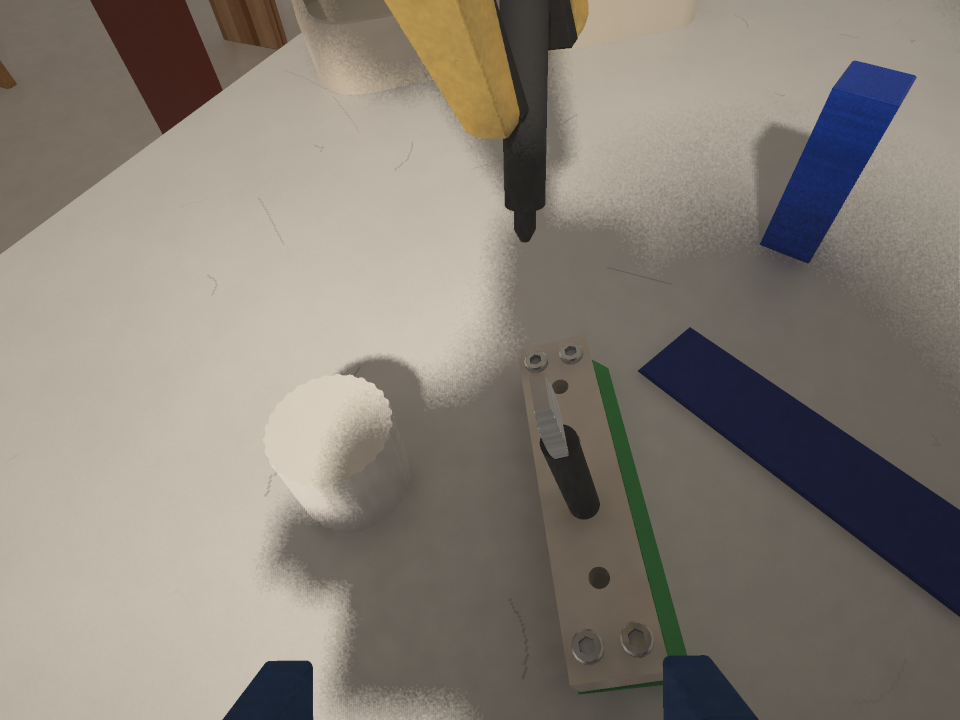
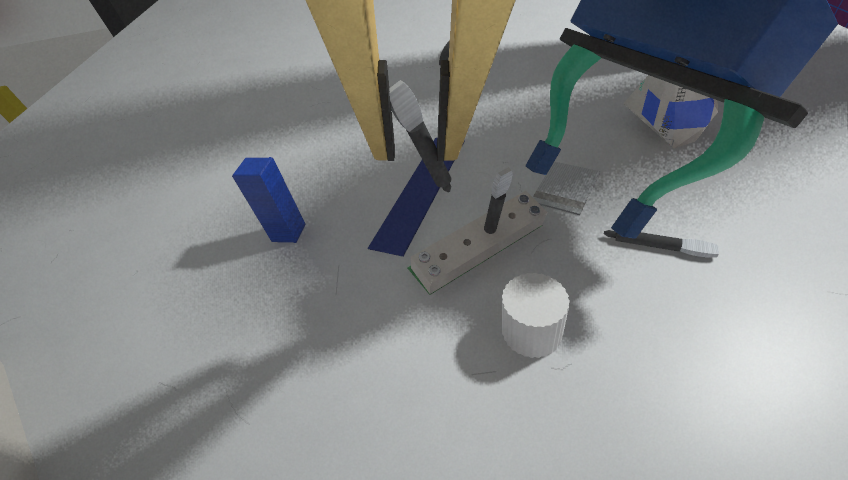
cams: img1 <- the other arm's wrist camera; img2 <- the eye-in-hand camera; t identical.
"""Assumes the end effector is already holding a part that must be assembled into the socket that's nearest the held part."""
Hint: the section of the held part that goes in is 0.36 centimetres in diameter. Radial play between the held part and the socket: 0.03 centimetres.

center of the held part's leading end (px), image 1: [525, 240]
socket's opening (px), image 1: [559, 386]
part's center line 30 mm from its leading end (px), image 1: [524, 33]
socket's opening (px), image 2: [443, 256]
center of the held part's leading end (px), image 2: [448, 190]
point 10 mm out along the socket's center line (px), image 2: [444, 246]
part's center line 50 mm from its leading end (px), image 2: [396, 89]
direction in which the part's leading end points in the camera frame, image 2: [0.37, 0.53, 0.76]
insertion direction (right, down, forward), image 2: [0.00, 0.52, 0.86]
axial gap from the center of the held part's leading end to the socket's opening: 49 mm
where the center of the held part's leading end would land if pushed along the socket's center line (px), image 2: [443, 250]
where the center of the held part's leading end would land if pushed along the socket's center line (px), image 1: [571, 391]

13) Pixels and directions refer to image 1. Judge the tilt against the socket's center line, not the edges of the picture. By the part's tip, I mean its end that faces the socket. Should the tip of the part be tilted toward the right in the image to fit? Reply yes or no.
yes

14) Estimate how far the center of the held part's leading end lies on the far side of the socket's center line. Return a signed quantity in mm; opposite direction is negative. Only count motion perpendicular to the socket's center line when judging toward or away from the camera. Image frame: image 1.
-2

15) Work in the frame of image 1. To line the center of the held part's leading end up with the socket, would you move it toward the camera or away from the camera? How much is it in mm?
away, 2 mm

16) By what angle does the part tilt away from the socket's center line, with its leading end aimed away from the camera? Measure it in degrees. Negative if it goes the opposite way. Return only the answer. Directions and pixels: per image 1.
-15

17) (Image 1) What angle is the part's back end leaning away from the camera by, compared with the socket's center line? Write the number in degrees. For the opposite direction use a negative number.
15
